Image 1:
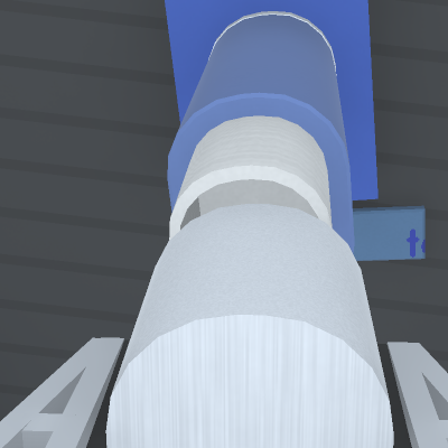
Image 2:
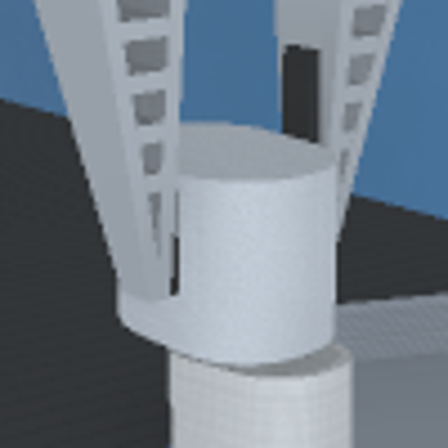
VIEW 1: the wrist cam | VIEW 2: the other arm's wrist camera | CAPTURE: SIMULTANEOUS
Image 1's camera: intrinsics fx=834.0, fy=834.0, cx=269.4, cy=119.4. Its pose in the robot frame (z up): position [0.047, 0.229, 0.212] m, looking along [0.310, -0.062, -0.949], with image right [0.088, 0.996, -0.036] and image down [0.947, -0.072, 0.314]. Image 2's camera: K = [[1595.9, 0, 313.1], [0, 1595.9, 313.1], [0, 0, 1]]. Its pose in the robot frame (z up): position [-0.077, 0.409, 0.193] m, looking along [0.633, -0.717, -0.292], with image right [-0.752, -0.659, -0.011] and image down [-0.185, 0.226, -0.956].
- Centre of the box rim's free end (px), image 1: (254, 276)
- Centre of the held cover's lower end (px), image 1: (257, 338)
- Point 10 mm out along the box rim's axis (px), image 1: (250, 314)
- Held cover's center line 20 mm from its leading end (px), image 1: (253, 423)
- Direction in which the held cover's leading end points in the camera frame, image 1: [0.01, -0.26, 0.97]
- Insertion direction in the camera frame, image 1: [0.04, -0.31, 0.95]
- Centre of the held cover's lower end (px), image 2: (226, 324)
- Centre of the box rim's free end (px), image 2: (259, 350)
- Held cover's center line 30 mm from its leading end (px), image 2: (225, 159)
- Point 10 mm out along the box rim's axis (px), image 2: (258, 295)
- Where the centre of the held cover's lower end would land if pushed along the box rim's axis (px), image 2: (226, 340)
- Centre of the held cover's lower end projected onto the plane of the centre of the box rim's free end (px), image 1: (258, 326)
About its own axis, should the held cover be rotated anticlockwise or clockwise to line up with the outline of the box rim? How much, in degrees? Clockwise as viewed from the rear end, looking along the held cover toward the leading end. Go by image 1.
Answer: Anticlockwise, 6°
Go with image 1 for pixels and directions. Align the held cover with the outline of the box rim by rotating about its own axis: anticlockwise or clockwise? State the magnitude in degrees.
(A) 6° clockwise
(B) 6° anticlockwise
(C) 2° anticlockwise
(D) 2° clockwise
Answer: B
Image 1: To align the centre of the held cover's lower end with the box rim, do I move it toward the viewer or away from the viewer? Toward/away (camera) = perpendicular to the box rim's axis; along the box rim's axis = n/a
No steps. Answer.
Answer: Toward
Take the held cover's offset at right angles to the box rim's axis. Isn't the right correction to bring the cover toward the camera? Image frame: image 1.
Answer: Yes
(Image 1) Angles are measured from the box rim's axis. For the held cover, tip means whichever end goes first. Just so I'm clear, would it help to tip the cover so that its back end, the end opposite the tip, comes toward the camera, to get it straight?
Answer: No
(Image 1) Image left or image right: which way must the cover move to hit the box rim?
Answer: Image left
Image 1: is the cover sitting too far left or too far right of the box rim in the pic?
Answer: too far right
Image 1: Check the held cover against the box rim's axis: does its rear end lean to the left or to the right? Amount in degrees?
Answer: Right, 1°
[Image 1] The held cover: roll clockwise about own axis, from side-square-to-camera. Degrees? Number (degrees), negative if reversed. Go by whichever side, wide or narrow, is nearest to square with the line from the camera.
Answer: -2
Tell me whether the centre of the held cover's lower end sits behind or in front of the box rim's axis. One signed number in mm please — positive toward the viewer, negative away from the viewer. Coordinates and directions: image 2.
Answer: -5.8
